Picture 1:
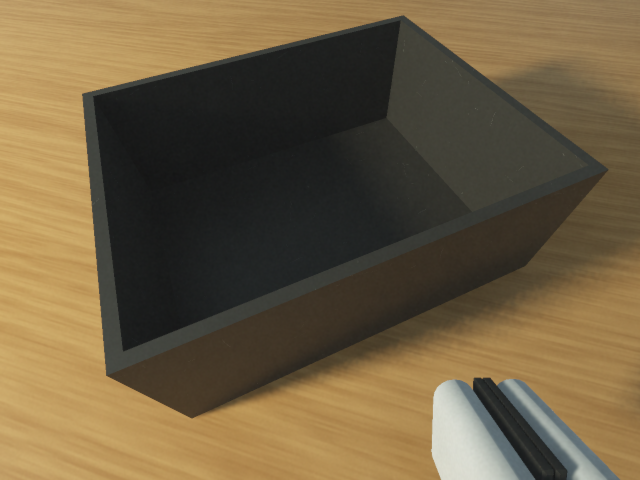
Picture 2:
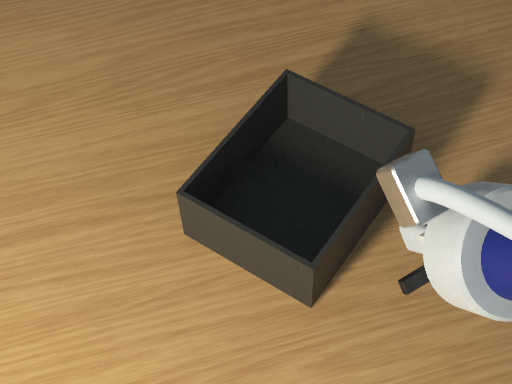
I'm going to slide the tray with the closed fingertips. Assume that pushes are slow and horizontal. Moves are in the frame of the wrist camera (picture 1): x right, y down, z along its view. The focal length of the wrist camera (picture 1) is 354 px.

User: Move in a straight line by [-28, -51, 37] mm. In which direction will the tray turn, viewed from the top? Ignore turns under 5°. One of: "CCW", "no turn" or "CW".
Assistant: no turn
